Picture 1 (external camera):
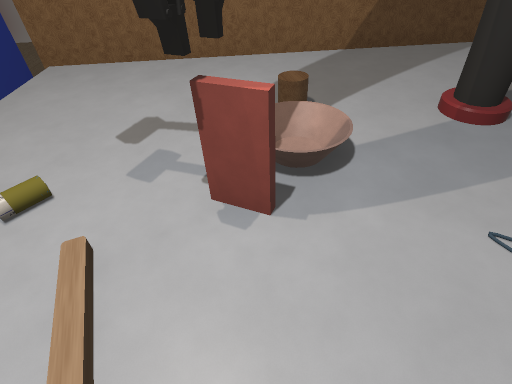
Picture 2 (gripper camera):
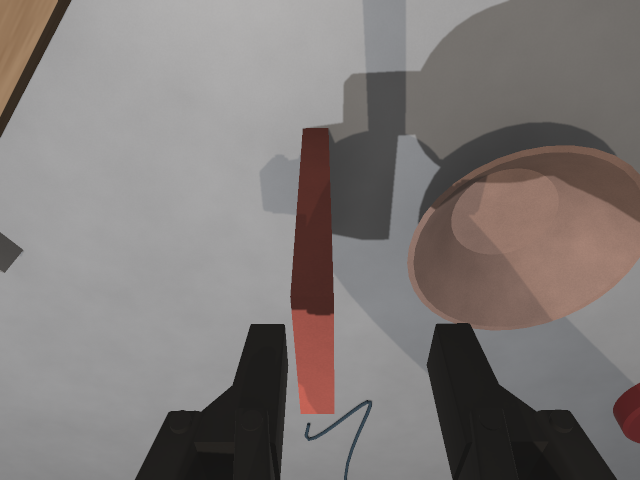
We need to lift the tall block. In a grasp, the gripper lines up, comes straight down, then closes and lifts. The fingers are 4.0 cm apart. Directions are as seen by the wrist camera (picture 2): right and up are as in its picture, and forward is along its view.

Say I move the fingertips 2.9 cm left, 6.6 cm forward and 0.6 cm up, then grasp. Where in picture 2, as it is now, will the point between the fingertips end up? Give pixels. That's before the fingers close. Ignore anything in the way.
[275, 296]

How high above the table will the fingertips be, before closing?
9.4 cm

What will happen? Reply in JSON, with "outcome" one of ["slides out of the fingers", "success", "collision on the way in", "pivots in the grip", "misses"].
{"outcome": "collision on the way in"}

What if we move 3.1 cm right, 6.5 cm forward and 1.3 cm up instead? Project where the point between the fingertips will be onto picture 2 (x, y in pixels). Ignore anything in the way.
[419, 279]
